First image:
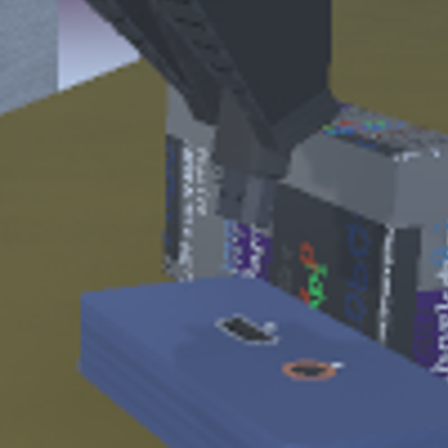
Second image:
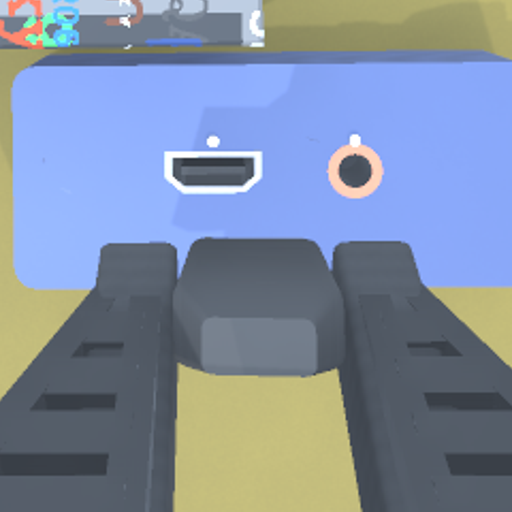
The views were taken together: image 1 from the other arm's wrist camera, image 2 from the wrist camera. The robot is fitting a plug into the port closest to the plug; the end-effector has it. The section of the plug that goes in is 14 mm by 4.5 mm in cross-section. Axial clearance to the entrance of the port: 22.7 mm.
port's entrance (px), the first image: (244, 330)
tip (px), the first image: (238, 220)
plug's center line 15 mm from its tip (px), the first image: (254, 136)
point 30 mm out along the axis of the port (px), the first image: (250, 171)
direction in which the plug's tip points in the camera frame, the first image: [-0.13, 0.96, 0.26]
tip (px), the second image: (254, 254)
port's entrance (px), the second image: (213, 171)
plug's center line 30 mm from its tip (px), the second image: (257, 322)
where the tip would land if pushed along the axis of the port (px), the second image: (245, 199)
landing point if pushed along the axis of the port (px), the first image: (234, 342)
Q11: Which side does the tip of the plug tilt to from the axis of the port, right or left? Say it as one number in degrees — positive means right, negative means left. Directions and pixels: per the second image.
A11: 2
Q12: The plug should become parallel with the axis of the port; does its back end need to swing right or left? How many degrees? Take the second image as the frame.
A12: right, 2 deg
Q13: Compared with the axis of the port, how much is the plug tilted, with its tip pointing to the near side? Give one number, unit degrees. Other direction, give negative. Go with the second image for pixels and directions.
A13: -11
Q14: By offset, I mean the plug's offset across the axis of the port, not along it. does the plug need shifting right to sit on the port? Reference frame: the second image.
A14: no
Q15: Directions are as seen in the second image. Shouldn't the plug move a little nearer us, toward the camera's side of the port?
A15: Yes
